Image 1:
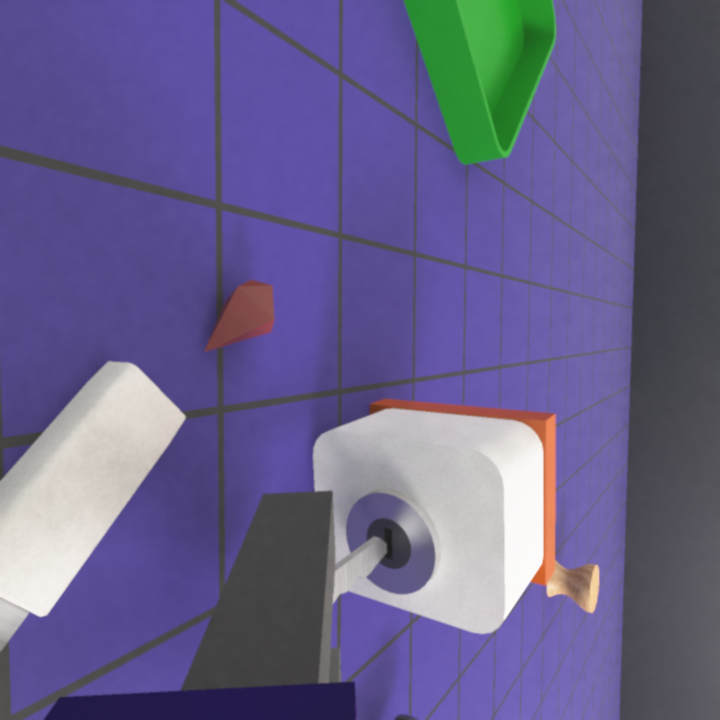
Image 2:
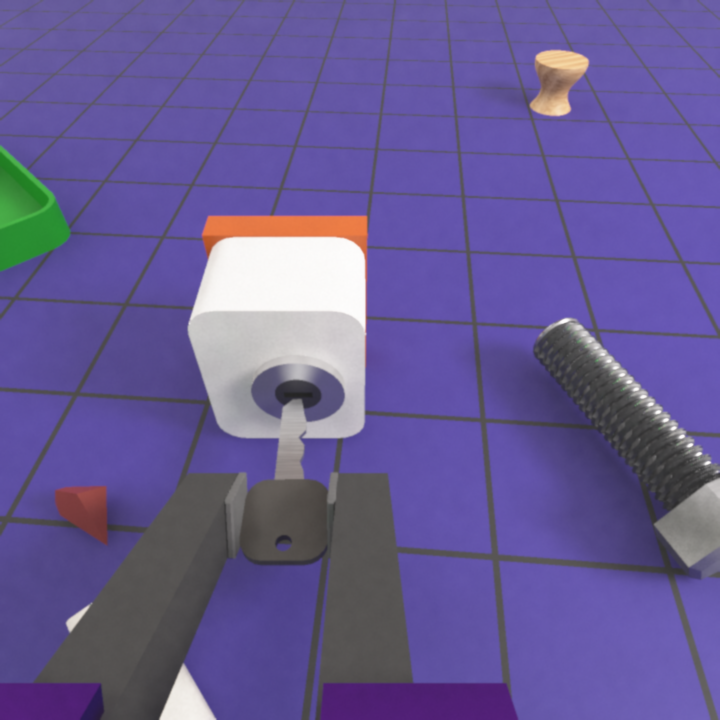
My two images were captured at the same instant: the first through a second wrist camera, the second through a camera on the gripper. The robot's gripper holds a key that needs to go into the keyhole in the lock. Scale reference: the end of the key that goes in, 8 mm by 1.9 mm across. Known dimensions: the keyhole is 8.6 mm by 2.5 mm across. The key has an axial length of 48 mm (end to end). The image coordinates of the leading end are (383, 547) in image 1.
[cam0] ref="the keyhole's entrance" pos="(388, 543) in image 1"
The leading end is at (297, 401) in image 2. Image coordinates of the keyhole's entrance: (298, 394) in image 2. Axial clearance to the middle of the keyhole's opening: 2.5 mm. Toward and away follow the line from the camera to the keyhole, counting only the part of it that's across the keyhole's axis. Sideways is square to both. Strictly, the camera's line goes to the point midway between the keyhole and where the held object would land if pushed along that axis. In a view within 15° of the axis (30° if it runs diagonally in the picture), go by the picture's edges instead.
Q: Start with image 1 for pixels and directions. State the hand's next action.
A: It's lined up and straight, so slide it straight in.

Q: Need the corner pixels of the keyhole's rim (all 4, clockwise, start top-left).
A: (383, 527), (391, 529), (392, 559), (384, 557)

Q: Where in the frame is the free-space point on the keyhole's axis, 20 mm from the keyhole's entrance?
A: (345, 576)

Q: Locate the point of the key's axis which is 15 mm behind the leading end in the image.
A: (351, 572)

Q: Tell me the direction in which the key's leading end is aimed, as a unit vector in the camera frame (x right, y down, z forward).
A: [0.56, -0.12, 0.82]

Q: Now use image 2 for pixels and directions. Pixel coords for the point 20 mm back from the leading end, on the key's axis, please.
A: (292, 459)

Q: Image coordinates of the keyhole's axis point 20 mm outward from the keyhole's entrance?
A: (292, 451)

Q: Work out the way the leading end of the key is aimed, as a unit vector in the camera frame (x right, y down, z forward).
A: [0.00, -0.74, 0.67]

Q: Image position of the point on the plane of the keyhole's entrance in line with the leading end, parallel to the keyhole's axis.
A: (298, 394)

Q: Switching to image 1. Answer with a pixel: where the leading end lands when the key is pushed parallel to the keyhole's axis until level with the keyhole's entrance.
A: (388, 543)
